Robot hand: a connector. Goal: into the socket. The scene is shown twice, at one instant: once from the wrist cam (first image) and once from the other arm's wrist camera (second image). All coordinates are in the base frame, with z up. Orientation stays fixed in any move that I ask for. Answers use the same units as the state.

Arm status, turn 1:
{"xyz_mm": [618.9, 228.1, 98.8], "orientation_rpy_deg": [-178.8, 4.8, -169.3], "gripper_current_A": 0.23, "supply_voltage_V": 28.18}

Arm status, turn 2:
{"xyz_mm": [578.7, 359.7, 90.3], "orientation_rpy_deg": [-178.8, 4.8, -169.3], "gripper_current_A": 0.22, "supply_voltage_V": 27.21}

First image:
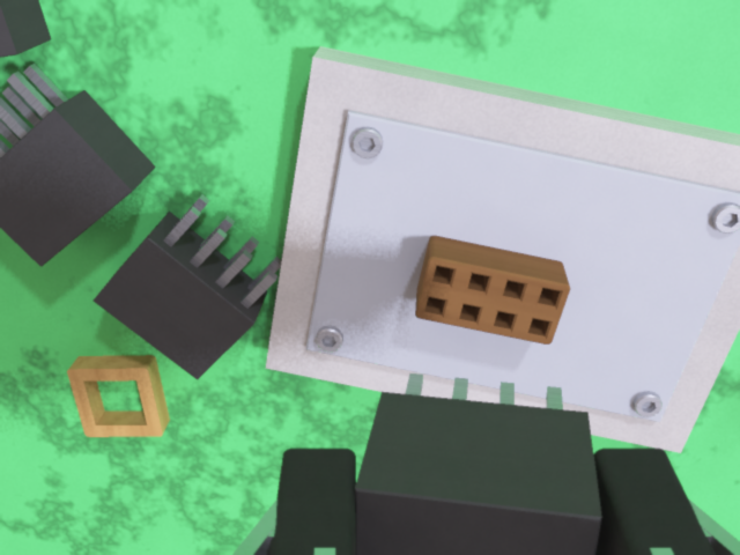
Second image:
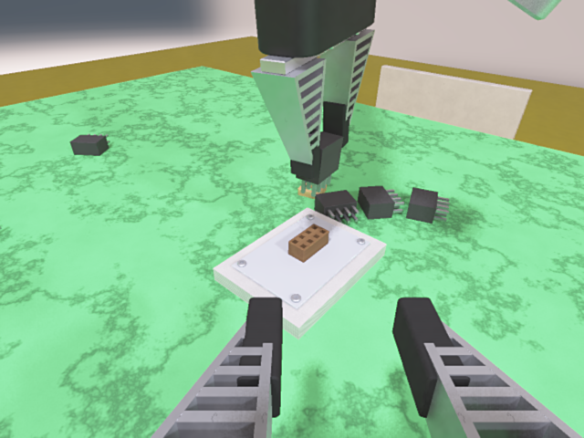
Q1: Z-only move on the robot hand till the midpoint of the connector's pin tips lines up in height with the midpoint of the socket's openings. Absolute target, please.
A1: [578.7, 359.7, 49.8]
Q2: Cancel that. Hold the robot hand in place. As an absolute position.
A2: [578.7, 359.7, 90.3]
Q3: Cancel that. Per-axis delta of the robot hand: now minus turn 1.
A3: [-40.2, 131.6, -8.5]
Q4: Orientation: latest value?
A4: [-178.8, 4.8, -169.3]
